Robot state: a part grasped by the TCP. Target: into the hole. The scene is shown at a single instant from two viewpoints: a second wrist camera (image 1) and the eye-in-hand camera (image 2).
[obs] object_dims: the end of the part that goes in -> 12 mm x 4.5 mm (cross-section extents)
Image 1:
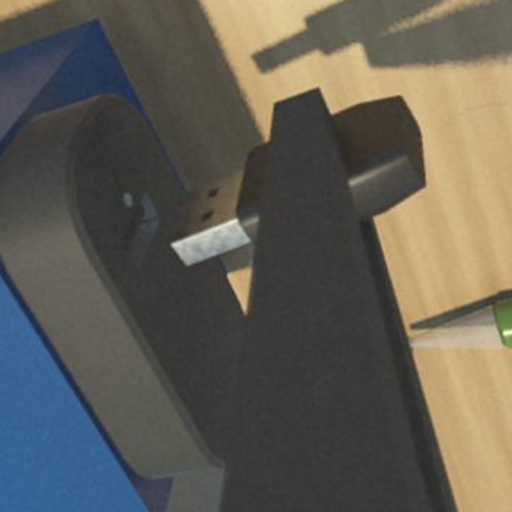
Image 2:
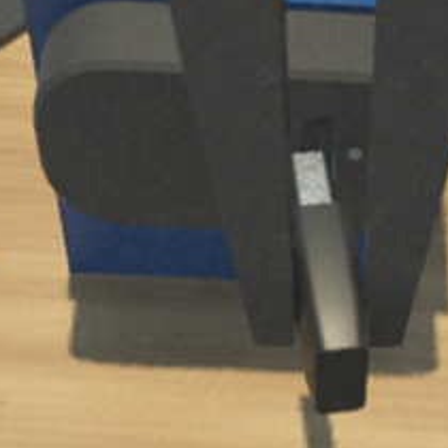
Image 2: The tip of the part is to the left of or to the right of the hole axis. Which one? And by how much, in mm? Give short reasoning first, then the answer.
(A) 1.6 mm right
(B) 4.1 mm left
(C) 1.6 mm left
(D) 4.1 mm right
Tip at (307, 182), hole at (318, 150)
Gap along the axis ≈ 6.6 mm
Pushed straight in, it lands at (307, 150)
Its miss has a component of 10.8 px to the left
Scale that way ≈ 6.72 px/mm
Offset = 10.8 / 6.72 = 1.6 mm
Answer: C
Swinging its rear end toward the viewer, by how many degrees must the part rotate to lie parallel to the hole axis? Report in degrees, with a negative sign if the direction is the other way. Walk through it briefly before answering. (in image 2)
Tip at (307, 182)
30 mm back along its center line: (335, 345)
If it were straight, that would be at (305, 345)
The difference has a component of 0.6 px away from the viewer
At about 4.62 px/mm, that's 0.6 / 4.62 = 0.1 mm
Its rear end leans asin(0.1 / 30) = 0° that way
Answer: 0
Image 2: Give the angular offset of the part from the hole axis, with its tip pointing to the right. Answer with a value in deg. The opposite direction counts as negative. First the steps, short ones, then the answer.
Tip at (307, 182)
30 mm back along its center line: (335, 345)
If it were straight, that would be at (305, 345)
The difference has a component of 29.4 px to the right
At about 7.51 px/mm, that's 29.4 / 7.51 = 3.9 mm
Its rear end leans asin(3.9 / 30) = 7° that way, so its tip points to the left
Answer: -7
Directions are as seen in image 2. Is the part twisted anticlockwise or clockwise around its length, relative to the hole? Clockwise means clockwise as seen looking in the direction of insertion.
Anticlockwise
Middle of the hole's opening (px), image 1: (142, 229)
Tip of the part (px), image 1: (186, 228)
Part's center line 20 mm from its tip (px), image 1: (305, 181)
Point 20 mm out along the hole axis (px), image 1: (265, 197)
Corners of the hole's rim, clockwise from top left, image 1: (145, 191), (160, 218), (138, 271), (122, 242)
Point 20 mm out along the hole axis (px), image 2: (318, 252)
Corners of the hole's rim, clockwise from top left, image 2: (302, 116), (339, 118), (333, 182), (299, 181)
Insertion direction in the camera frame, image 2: [-0.01, -0.85, 0.53]
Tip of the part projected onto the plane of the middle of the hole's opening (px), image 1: (146, 238)
